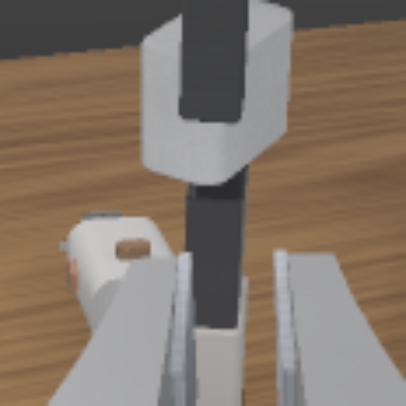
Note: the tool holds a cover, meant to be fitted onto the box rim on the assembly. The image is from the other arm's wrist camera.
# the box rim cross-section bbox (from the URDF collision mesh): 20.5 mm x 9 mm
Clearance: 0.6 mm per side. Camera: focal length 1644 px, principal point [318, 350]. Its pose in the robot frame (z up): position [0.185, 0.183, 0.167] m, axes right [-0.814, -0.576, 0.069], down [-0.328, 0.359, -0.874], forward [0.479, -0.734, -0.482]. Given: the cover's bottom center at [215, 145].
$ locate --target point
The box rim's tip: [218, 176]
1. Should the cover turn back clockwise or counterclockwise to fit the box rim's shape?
counterclockwise
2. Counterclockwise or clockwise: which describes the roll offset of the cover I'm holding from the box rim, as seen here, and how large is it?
Clockwise, 25.8°.
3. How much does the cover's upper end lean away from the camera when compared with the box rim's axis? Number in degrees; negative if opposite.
-5.0
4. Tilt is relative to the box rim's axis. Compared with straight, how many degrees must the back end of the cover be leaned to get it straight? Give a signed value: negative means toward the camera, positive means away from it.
+5.0°
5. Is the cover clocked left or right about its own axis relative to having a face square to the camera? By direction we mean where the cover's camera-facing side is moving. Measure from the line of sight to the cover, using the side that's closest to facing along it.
Left
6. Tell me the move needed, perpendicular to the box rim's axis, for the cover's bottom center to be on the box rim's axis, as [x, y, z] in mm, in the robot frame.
[0.3, -1.5, 0.0]
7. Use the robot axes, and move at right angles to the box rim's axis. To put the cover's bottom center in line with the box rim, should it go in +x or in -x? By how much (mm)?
0.3 mm +x
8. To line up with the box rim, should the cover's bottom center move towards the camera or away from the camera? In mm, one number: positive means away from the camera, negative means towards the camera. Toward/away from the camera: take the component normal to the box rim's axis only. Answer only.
1.4
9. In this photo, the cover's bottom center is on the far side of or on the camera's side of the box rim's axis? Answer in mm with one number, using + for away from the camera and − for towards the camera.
-1.4
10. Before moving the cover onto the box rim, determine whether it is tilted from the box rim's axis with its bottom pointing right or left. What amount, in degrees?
0.5° right
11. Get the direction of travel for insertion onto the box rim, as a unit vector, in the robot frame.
[0.00, 0.00, -1.00]
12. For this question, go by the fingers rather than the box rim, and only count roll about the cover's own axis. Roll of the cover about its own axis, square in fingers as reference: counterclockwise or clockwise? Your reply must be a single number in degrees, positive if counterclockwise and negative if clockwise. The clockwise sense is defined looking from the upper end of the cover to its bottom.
-25.8
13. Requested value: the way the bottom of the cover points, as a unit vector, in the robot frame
[0.05, -0.07, -1.00]
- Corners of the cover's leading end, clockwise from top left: [131, 166], [216, 104], [295, 126], [215, 191]
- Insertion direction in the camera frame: [-0.07, 0.87, 0.48]
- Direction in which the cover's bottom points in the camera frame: [-0.06, 0.83, 0.56]
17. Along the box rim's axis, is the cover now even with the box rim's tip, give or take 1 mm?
No
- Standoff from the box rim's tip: 5.8 mm
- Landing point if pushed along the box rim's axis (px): [214, 179]
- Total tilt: 5.0°
